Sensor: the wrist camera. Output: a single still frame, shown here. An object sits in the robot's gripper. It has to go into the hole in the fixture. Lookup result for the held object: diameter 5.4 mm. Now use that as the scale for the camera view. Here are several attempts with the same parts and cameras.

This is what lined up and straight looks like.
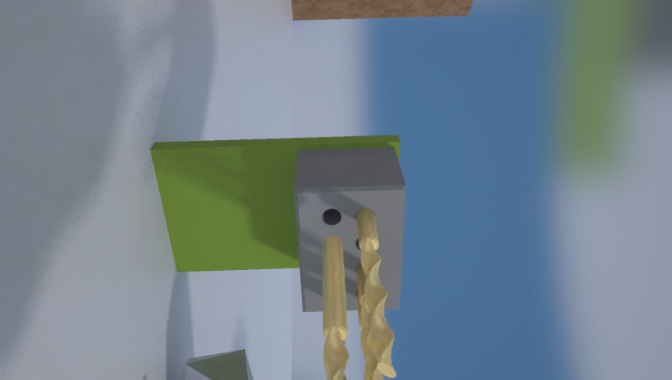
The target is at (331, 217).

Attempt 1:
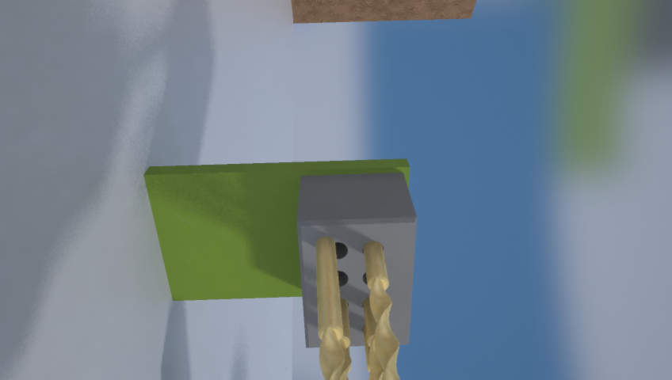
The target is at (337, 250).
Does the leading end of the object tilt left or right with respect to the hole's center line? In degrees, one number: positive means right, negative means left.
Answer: -2
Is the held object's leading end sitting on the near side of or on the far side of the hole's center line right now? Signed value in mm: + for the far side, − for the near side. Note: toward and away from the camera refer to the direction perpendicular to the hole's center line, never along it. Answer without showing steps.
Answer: -2.7
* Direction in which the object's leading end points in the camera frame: [-0.05, -0.48, 0.88]
